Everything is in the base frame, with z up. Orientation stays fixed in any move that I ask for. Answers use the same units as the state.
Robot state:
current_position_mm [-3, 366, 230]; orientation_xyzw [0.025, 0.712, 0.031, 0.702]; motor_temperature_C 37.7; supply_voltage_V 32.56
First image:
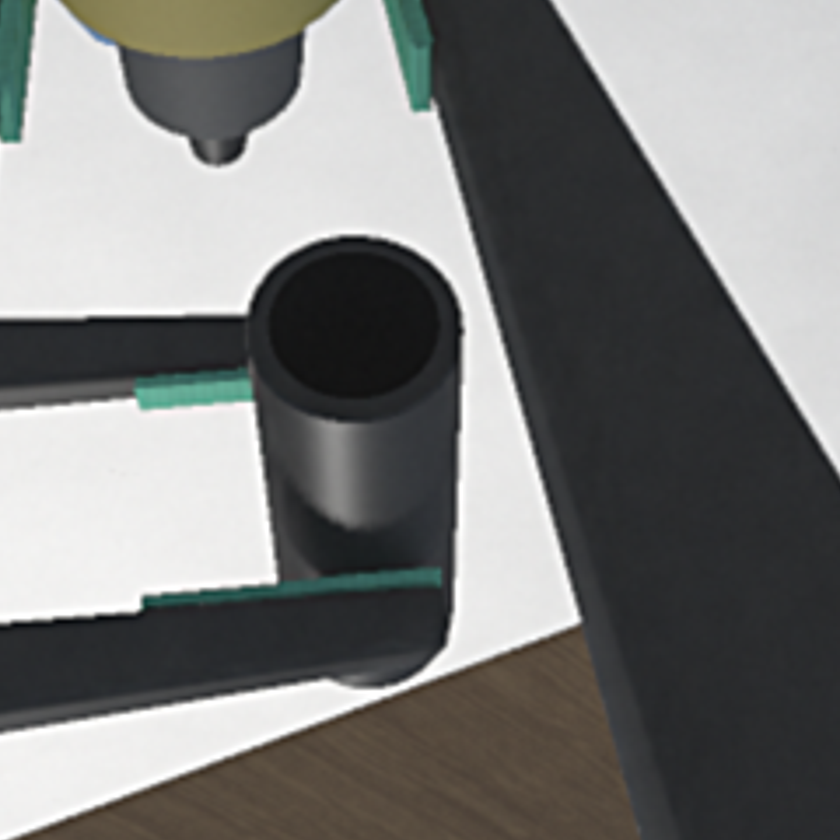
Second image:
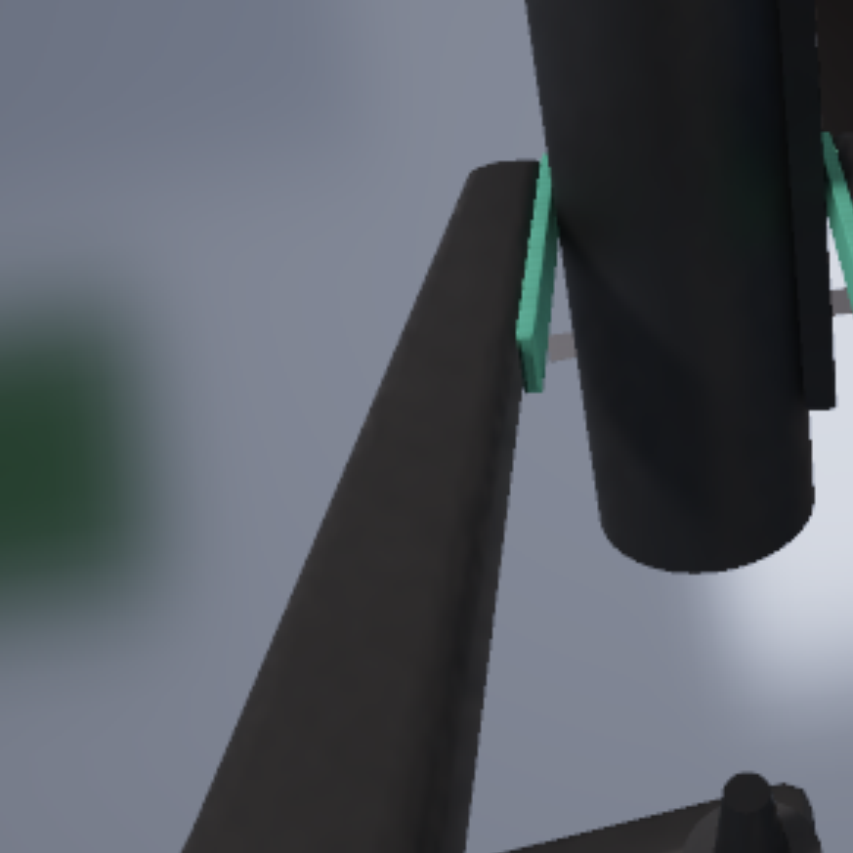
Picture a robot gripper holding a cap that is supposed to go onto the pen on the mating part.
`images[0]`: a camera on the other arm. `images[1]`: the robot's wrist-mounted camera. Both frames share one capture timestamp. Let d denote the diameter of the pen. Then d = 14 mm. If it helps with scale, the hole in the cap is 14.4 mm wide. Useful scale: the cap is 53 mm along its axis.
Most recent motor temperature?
37.7 C

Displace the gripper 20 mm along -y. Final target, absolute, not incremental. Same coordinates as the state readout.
[-3, 346, 230]
